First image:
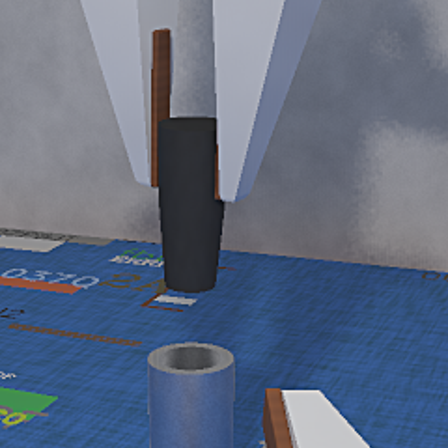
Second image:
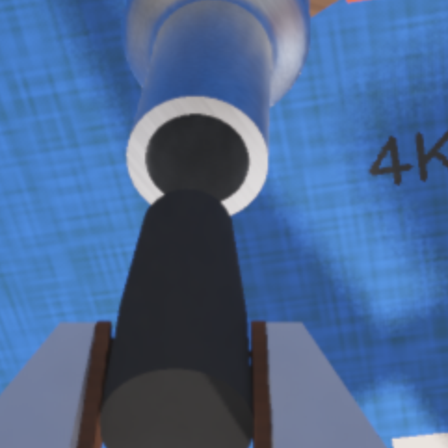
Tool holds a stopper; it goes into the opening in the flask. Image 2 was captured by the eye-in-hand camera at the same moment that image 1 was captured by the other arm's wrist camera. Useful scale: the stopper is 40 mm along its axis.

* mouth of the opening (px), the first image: (190, 358)
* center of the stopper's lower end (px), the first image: (190, 284)
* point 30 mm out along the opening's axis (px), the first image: (189, 242)
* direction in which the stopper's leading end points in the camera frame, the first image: [0.01, 0.93, 0.37]
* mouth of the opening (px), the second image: (197, 161)
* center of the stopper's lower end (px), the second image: (187, 227)
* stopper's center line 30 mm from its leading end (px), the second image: (179, 370)
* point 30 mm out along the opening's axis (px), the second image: (181, 271)
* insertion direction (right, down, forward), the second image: [0.05, -0.55, 0.84]
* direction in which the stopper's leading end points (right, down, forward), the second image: [0.00, -0.56, 0.83]
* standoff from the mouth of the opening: 19 mm
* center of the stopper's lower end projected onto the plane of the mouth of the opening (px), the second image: (197, 160)
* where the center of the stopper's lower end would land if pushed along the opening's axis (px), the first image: (191, 358)
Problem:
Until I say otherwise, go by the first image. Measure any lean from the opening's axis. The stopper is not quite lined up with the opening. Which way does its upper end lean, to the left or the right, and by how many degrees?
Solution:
To the right, 1.7°
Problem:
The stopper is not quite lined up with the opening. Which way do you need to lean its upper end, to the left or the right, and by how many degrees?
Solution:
To the left, 1.7°
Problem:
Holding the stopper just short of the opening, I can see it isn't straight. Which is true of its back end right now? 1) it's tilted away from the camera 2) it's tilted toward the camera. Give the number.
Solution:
2
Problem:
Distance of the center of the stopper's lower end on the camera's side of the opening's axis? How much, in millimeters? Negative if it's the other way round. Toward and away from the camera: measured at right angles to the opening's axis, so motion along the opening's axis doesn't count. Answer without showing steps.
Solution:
0
